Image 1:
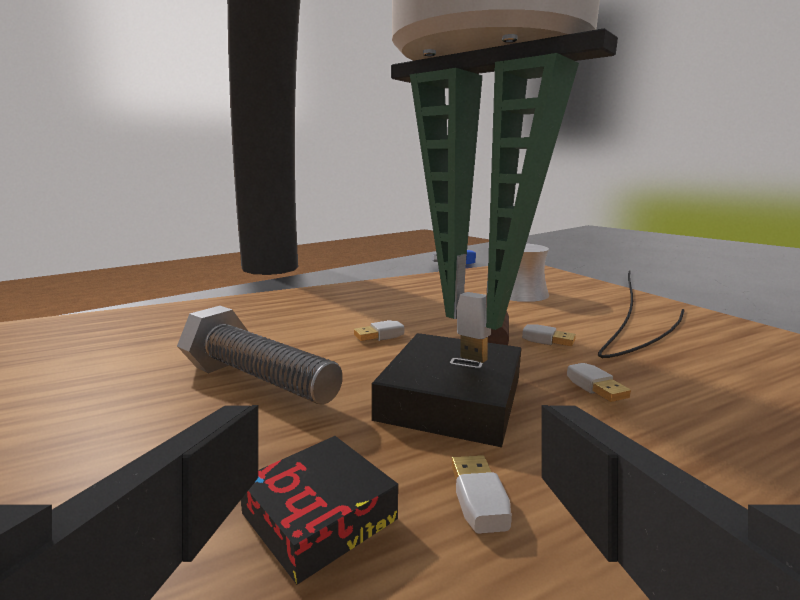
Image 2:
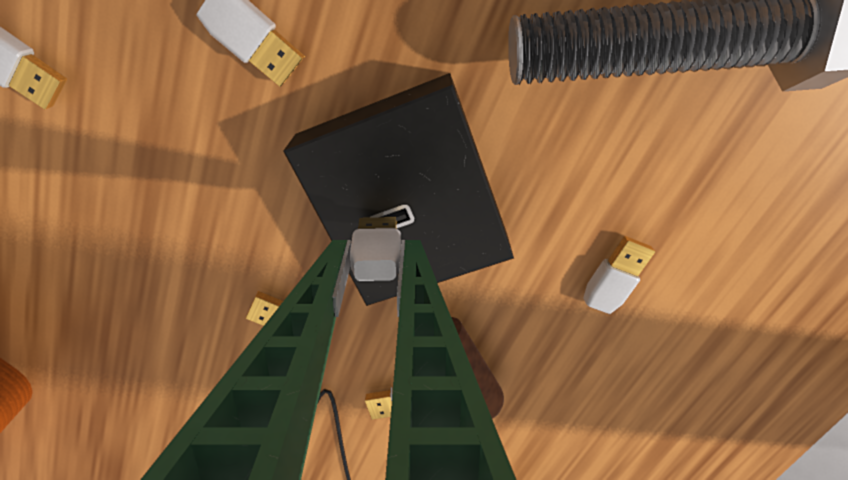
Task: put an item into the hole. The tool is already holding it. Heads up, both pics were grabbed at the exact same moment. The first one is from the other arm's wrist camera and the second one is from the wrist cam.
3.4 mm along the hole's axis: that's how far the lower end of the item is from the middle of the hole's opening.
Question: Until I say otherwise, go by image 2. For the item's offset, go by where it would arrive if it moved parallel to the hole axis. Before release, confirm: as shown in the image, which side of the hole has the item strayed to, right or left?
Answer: Left
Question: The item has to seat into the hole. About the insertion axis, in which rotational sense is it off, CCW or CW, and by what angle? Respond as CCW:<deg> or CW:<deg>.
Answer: CW:21
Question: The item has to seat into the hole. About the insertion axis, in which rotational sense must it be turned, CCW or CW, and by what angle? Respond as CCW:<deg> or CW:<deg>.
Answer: CCW:21
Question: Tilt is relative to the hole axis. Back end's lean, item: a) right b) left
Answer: a
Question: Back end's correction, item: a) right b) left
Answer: b
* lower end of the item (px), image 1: [473, 358]
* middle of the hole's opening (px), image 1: [466, 362]
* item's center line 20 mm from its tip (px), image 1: [473, 317]
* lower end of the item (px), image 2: [378, 223]
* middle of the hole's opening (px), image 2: [391, 219]
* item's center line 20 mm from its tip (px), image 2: [376, 252]
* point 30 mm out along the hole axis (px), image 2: [385, 266]
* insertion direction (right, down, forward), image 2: [0.00, -0.48, 0.88]
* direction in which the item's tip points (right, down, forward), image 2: [-0.05, -0.46, 0.89]
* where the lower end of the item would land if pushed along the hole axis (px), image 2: [378, 218]
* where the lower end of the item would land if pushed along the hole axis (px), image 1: [473, 365]
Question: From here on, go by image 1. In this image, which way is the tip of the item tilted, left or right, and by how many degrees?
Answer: Right, 3 degrees
